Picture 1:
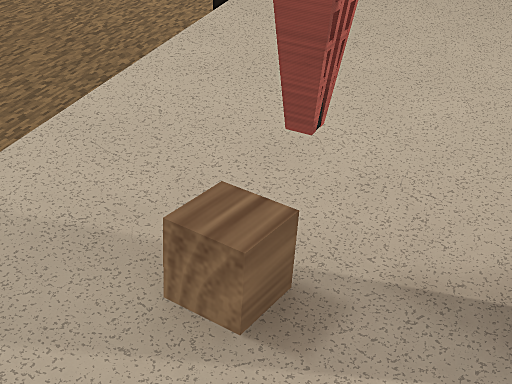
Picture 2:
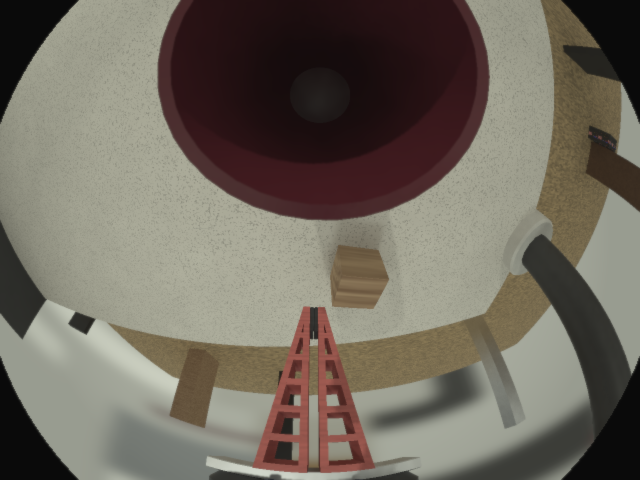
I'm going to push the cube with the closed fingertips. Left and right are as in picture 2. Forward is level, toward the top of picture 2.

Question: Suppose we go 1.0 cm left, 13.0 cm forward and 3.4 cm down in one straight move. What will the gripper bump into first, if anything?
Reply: The cup
